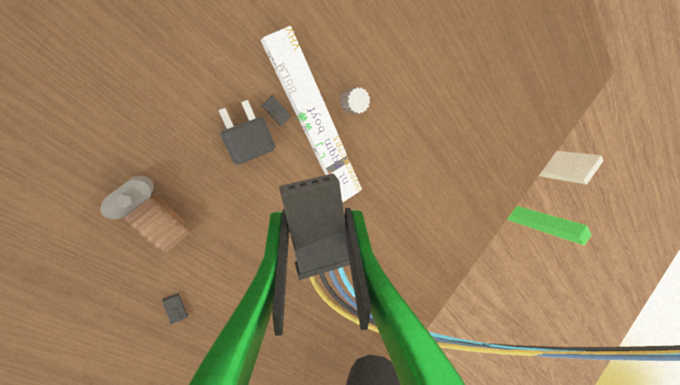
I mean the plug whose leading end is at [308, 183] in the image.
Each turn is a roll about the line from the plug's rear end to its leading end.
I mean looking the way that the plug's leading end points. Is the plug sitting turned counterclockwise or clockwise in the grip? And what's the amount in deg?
10.8° clockwise
